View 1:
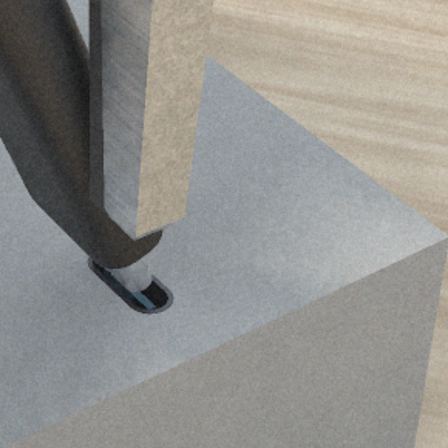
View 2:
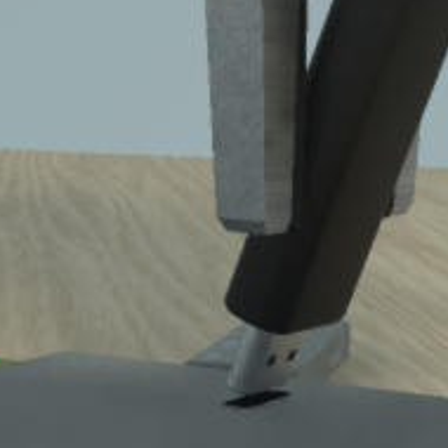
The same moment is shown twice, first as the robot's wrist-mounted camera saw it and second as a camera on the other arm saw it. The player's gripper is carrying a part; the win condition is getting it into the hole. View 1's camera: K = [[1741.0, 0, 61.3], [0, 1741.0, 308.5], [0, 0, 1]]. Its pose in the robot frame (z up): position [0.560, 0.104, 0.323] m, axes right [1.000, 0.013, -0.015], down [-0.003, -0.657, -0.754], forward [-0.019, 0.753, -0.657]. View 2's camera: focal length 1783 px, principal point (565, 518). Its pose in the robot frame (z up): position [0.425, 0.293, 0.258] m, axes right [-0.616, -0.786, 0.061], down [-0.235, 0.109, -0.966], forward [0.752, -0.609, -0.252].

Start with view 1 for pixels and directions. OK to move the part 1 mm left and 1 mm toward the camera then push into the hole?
Not yet. That move goes the wrong way. Tilt the part's top 17° right and 12° away from the camera, pivoting on its tip. Move the part 1 mm right and 1 mm toward the camera. Then slide it straight in.
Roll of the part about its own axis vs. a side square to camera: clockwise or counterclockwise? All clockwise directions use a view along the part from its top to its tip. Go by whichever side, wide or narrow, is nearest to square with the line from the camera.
Counterclockwise
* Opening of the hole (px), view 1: (130, 280)
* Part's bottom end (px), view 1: (120, 262)
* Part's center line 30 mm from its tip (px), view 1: (3, 15)
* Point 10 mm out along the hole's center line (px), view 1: (131, 186)
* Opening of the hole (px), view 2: (257, 399)
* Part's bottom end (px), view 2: (257, 385)
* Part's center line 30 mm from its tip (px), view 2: (378, 62)
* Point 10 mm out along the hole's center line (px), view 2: (259, 286)
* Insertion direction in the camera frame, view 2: [-0.06, 0.97, 0.25]
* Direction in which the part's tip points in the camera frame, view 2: [-0.39, 0.86, 0.33]
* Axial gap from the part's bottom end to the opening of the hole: 1 mm
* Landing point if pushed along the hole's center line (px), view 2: (256, 401)
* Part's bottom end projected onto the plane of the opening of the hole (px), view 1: (119, 275)
